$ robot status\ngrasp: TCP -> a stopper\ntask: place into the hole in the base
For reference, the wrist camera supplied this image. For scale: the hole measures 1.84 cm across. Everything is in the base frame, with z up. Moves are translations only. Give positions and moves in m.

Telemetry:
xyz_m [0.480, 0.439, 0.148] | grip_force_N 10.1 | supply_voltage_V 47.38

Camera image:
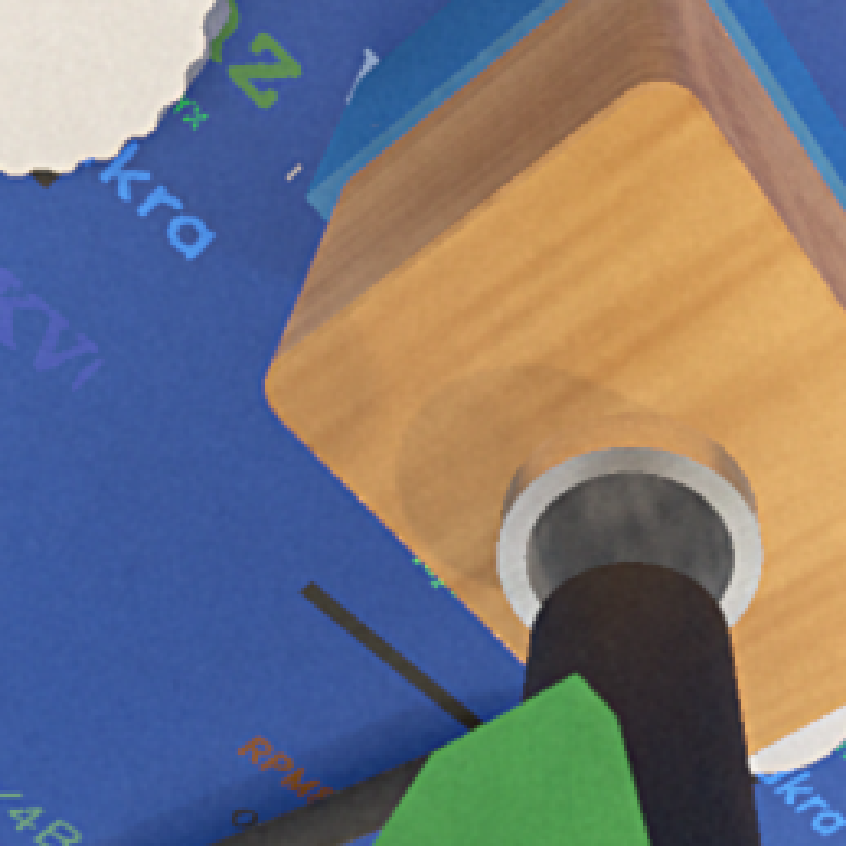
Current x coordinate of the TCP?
0.480 m
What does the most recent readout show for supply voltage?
47.38 V
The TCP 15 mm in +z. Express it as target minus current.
[0.000, 0.000, 0.015]
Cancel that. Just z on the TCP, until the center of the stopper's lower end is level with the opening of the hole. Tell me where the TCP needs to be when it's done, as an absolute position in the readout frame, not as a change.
[0.480, 0.439, 0.136]
